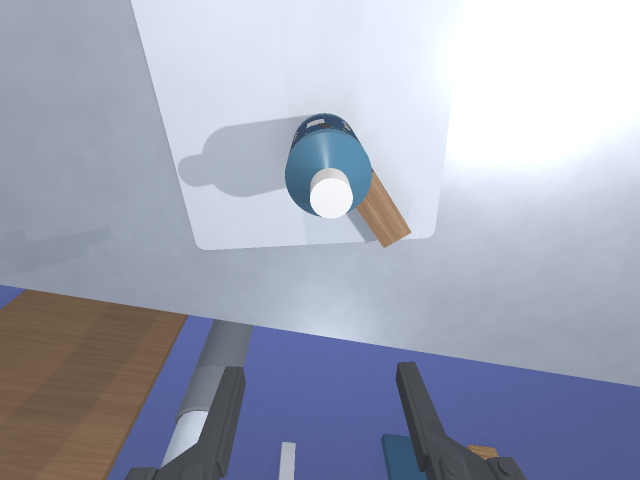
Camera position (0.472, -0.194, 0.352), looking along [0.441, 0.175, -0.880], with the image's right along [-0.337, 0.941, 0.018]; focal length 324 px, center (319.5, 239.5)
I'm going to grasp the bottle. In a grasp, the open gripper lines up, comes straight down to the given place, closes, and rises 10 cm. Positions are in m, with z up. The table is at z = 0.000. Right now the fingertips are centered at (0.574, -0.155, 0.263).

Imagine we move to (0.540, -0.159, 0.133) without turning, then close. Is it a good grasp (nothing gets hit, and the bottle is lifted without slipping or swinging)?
Yes

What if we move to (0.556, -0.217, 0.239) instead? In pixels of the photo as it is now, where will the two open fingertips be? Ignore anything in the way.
(116, 265) and (266, 261)

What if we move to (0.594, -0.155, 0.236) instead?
(245, 356) and (367, 352)

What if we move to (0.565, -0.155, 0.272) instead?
(245, 379) and (412, 375)

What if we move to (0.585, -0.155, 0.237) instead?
(249, 346) and (374, 342)

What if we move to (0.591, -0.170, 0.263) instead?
(201, 394) and (347, 390)

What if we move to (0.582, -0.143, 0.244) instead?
(273, 358) and (403, 354)

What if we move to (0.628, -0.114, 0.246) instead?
(302, 430) and (415, 427)

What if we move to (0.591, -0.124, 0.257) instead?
(305, 403) and (438, 399)
